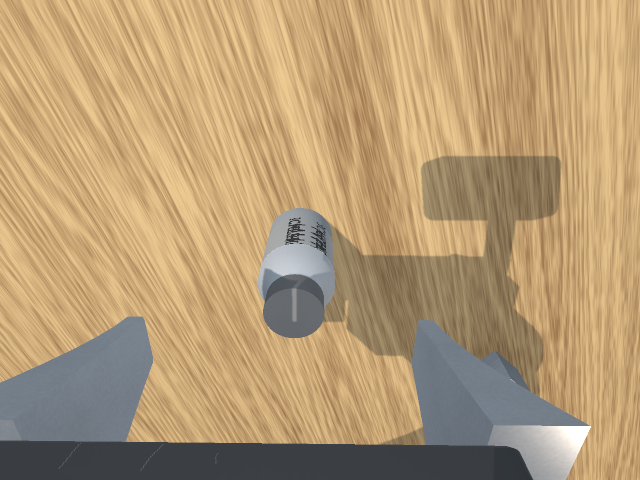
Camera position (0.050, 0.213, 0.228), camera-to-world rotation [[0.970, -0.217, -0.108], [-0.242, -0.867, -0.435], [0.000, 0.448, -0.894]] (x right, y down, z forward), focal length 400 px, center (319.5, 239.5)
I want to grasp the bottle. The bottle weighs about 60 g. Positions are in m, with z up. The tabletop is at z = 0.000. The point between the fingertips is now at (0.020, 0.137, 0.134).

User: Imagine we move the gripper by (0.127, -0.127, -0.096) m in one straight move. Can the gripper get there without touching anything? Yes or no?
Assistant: Yes

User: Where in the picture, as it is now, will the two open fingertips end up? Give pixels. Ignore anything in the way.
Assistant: (485, 351) and (614, 352)

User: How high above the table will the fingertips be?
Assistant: 0.038 m
